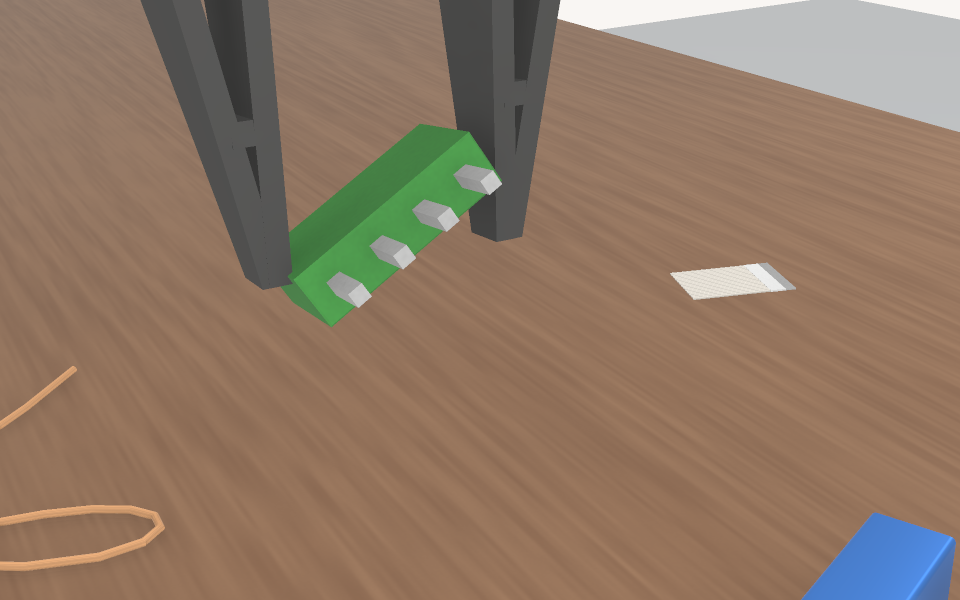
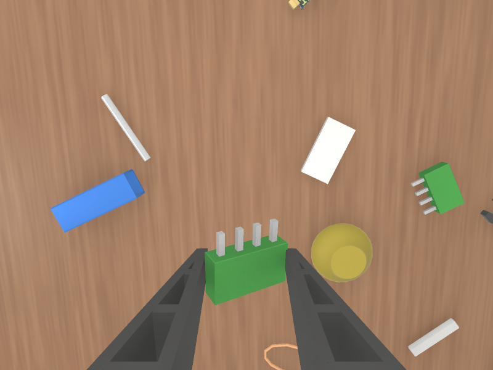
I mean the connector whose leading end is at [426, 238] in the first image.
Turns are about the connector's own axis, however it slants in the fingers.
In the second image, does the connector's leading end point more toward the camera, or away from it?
toward
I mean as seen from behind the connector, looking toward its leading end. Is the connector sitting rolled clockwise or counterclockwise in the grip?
clockwise
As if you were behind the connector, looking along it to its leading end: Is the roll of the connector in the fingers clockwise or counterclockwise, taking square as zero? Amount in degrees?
clockwise, 30 deg
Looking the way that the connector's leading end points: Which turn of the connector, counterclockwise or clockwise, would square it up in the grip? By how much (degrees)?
counterclockwise, 30 deg
